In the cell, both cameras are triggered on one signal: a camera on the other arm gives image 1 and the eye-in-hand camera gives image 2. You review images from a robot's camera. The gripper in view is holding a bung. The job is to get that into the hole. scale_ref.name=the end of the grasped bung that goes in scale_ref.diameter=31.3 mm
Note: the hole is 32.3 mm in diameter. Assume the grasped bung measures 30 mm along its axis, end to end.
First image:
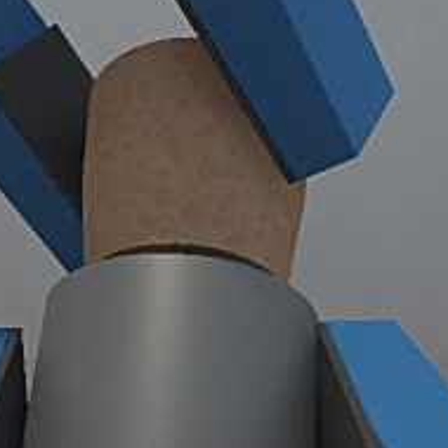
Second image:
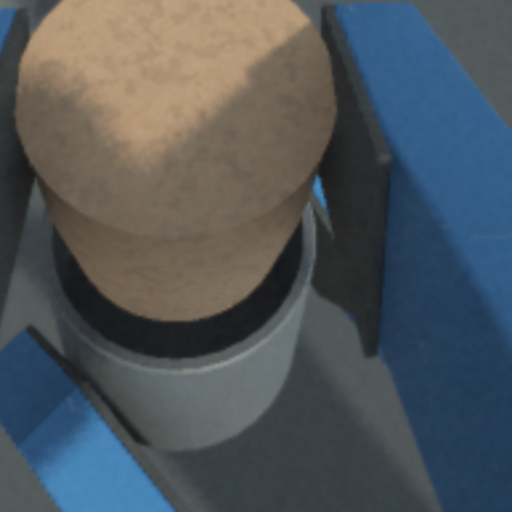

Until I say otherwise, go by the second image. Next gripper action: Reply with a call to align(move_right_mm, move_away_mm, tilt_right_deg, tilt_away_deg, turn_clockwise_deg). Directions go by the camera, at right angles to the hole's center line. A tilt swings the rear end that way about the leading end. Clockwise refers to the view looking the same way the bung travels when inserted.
align(0.1, -0.2, 0, 0, 0)
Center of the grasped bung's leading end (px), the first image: [185, 295]
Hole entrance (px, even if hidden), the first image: [182, 320]
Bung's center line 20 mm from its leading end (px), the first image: [195, 172]
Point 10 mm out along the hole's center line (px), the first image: [187, 254]
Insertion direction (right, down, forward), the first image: [-0.06, 0.88, -0.48]
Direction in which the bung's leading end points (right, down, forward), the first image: [-0.06, 0.88, -0.47]
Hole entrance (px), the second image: [178, 229]
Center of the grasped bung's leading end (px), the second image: [177, 215]
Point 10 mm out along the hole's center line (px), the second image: [178, 193]
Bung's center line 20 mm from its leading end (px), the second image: [177, 133]
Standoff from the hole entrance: 3.9 mm
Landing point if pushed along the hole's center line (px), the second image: [178, 228]
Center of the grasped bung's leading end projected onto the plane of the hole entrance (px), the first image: [182, 321]
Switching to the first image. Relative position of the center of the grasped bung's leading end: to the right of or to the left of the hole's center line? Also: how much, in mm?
Right, 0.1 mm
